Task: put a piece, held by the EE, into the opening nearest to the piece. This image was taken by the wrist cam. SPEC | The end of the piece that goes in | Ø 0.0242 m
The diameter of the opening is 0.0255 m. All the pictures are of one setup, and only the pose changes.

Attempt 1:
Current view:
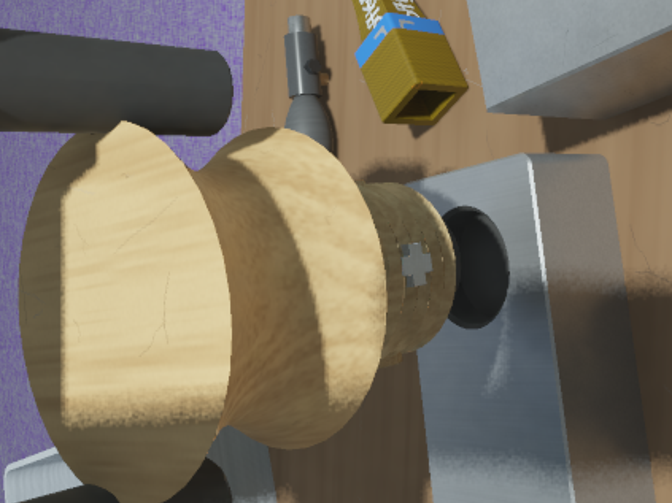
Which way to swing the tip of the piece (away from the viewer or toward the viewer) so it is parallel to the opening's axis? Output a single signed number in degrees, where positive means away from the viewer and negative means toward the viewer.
-10

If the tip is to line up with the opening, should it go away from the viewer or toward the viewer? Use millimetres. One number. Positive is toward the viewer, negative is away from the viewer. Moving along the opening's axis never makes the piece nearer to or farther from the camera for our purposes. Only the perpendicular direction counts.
-0.8

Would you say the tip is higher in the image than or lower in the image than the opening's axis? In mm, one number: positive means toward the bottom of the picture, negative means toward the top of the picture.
-2.1

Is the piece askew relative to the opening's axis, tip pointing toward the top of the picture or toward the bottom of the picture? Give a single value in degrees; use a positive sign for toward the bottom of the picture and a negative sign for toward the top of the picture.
-2

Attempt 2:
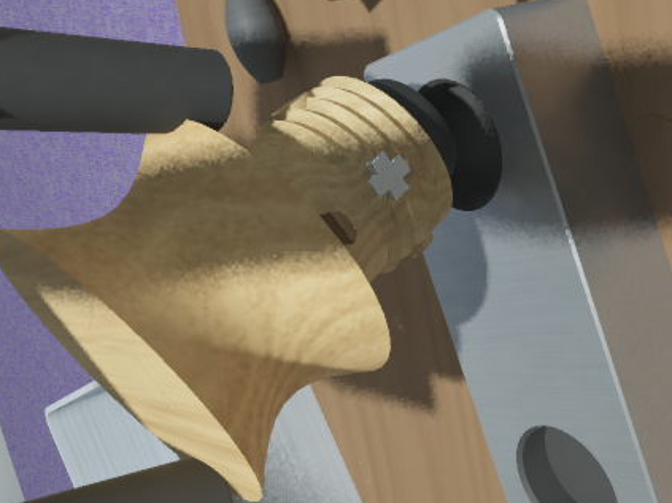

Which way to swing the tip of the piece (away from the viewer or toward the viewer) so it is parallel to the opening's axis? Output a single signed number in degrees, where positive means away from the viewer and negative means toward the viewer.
4

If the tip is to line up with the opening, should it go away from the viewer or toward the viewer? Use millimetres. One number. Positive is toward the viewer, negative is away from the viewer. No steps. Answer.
1.7

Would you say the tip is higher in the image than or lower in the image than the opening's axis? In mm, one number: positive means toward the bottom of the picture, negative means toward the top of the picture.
-5.8

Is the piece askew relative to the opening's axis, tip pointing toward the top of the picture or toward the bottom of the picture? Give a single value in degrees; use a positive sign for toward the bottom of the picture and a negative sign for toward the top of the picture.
-20

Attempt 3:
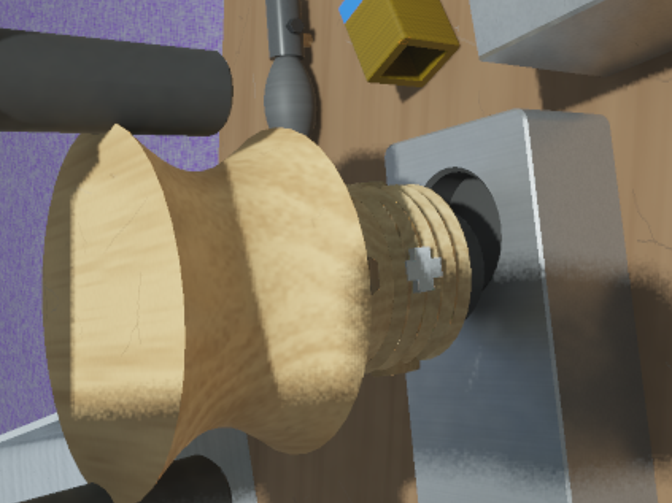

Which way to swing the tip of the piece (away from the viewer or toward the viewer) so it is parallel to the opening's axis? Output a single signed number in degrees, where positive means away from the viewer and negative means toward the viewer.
0

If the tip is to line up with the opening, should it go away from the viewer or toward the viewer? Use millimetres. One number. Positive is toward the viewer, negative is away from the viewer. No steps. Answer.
1.1

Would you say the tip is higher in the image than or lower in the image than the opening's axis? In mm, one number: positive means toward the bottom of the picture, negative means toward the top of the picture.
6.7

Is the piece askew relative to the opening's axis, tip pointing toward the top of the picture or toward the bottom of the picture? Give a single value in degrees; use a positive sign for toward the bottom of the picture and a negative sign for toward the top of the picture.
0

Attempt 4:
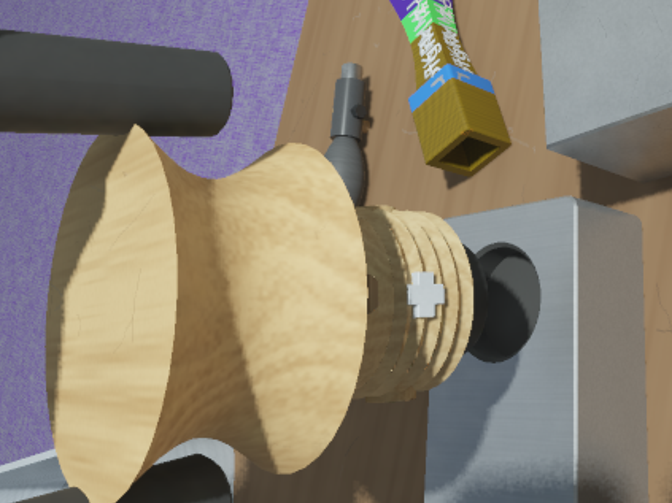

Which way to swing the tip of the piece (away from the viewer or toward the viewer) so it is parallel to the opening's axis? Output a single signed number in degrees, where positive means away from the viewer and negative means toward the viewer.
3

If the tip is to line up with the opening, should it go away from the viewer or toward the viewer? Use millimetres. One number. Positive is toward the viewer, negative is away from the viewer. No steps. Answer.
-9.0

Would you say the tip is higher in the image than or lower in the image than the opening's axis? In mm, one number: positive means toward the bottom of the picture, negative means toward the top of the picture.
0.7

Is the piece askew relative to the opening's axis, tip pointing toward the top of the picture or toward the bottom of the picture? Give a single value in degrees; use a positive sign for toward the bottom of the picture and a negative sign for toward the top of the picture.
-7

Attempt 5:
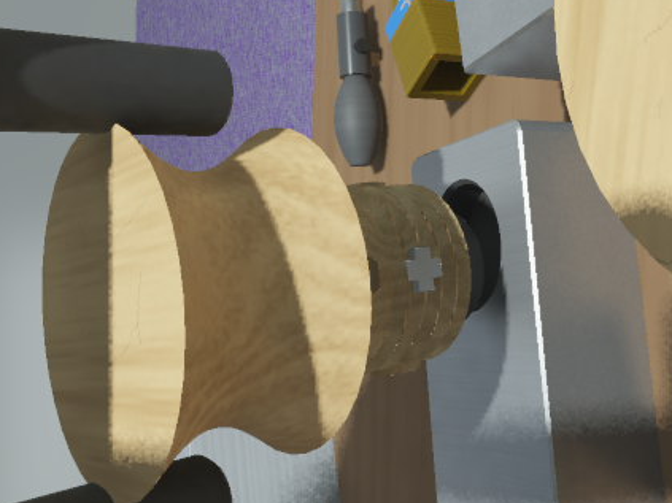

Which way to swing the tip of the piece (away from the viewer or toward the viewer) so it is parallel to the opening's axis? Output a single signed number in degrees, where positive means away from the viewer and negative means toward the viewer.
-11

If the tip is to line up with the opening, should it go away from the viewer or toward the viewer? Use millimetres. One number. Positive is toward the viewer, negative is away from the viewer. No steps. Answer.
0.7

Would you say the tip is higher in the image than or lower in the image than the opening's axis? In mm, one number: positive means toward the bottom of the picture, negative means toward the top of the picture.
4.2

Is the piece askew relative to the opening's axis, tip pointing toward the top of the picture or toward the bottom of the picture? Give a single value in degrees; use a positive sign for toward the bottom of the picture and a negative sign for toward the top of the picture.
-2

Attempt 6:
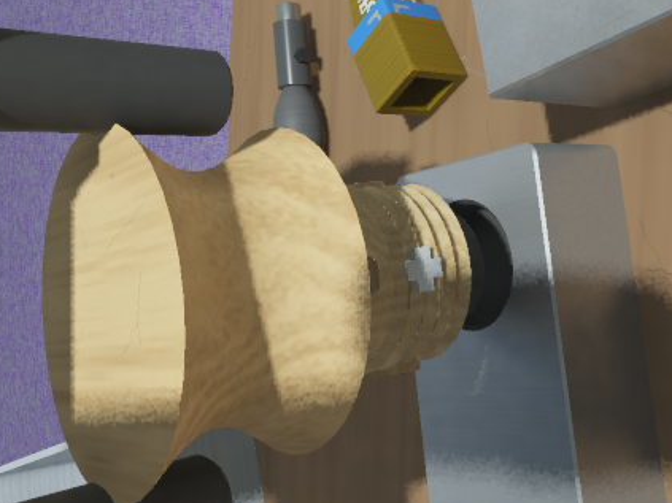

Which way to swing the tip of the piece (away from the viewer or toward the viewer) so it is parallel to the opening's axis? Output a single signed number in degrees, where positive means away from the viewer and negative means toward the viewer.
0

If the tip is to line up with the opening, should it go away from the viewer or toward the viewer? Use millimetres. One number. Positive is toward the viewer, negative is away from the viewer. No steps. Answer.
0.0

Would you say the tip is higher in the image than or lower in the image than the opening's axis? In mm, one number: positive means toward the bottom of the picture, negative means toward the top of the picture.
0.0

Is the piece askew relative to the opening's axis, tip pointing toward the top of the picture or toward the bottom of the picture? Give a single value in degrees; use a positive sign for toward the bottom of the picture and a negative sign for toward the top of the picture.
0

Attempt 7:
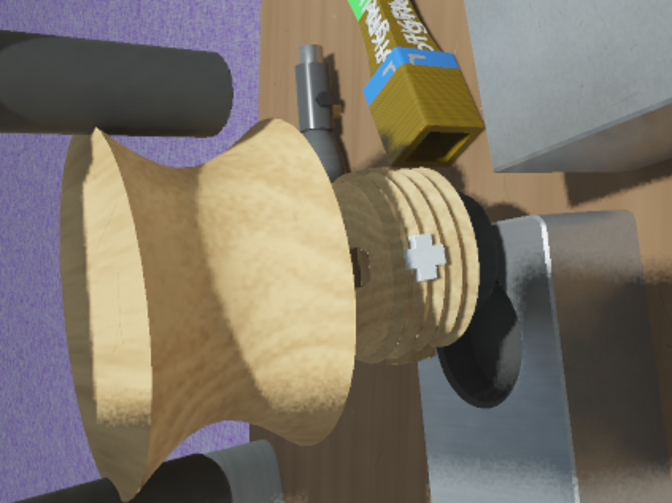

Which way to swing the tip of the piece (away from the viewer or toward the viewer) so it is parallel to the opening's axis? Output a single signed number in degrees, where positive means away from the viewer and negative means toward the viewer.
4

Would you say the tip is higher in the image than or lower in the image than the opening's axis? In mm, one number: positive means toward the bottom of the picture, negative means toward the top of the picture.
-17.3

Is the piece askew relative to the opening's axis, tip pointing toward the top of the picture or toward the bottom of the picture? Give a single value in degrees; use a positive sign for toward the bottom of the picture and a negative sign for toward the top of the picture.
-3

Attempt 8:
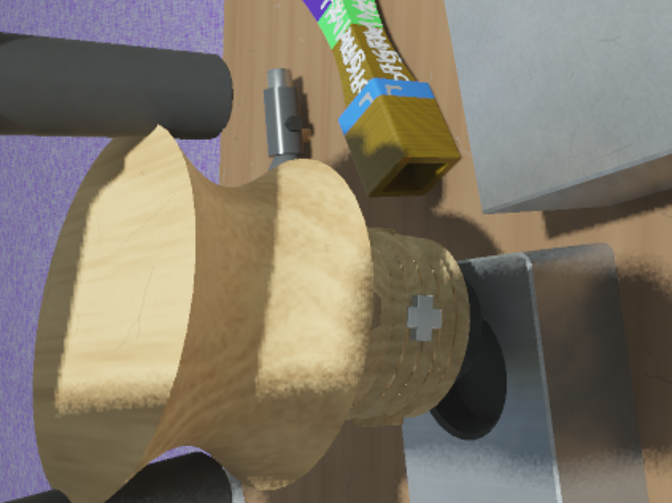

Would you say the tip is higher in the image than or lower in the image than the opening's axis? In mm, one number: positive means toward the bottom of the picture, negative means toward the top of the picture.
-9.1

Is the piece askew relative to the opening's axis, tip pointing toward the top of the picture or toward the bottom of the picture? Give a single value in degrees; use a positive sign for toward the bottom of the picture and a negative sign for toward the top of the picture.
11
